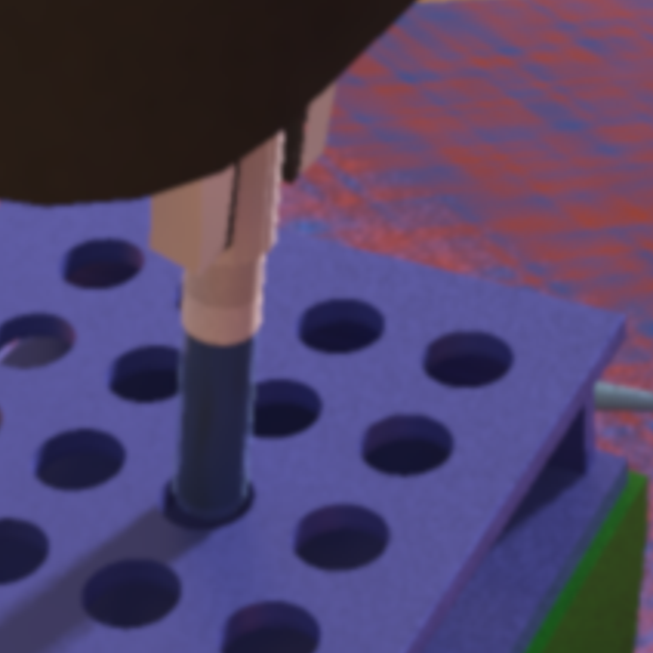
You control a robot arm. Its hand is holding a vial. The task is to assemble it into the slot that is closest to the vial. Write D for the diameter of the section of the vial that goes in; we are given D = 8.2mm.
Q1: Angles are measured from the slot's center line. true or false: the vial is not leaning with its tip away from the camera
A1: false
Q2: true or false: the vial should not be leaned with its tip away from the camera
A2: true
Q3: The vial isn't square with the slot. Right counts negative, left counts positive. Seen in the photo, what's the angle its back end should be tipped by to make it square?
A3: 8°
